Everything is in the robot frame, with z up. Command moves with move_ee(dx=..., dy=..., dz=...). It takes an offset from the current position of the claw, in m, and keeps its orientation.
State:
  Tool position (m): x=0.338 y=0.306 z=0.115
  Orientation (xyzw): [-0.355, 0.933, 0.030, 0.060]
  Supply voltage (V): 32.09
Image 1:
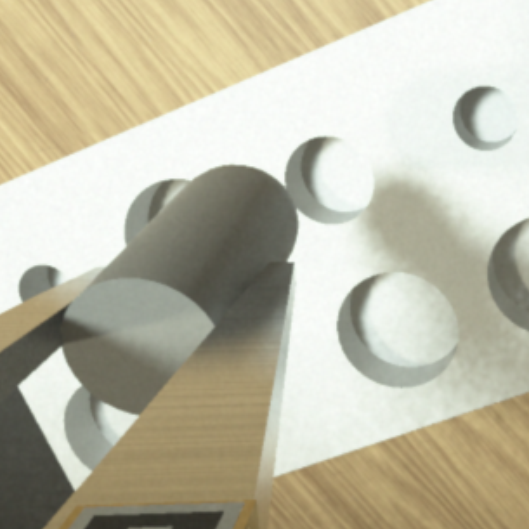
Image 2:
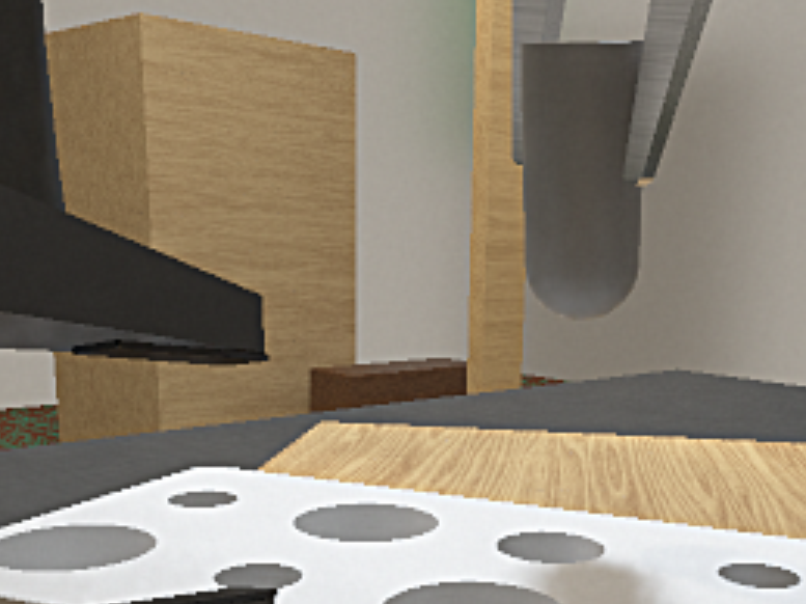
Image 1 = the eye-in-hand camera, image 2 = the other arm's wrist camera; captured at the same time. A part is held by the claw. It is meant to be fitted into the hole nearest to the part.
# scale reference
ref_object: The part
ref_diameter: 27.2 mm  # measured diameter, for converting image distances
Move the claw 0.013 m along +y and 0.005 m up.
move_ee(dx=0.000, dy=0.013, dz=0.005)
